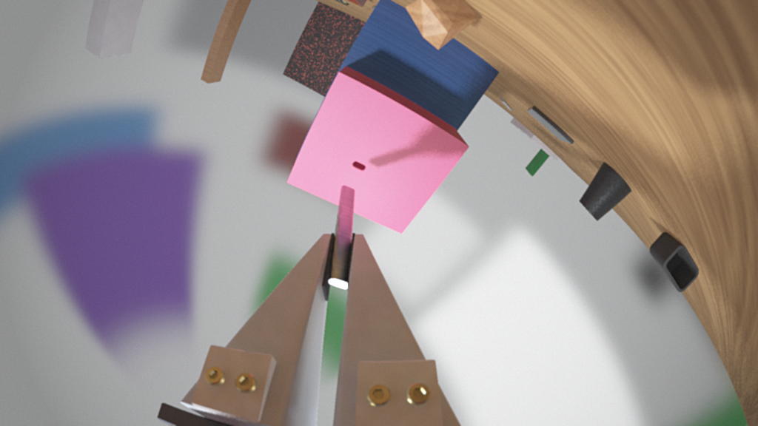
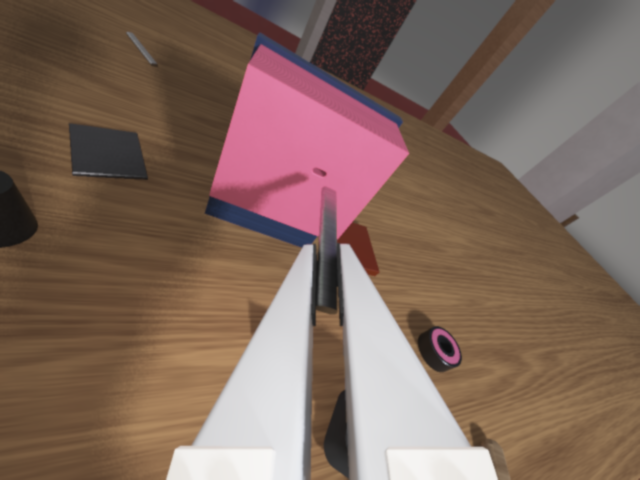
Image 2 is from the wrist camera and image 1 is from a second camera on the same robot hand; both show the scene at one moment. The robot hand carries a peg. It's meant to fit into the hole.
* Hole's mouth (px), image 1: (359, 166)
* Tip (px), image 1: (348, 189)
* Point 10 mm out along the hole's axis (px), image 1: (358, 173)
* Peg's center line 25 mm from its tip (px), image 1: (345, 217)
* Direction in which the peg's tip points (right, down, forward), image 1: [-0.03, -0.60, 0.80]
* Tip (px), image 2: (329, 191)
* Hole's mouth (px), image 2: (319, 172)
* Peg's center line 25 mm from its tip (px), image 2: (328, 226)
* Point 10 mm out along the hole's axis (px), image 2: (319, 183)
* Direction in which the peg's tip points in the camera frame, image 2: [0.04, -0.72, 0.69]
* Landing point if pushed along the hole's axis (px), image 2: (328, 166)
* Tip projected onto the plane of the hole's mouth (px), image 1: (351, 171)
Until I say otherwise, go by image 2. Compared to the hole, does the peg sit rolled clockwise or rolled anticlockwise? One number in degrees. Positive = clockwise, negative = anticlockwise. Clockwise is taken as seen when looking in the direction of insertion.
0
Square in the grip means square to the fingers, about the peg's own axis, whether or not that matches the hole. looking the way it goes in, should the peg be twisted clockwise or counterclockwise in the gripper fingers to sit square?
counterclockwise
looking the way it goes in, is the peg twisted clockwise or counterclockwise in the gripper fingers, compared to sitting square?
clockwise
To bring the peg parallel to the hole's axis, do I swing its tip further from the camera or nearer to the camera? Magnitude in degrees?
0 degrees
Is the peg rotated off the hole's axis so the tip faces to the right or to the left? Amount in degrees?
2 degrees right
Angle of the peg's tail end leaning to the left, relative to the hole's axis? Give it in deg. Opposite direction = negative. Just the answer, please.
2
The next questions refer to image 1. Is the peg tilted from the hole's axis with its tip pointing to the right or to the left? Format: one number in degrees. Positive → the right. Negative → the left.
-2
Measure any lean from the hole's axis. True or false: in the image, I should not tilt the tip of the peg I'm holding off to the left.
True
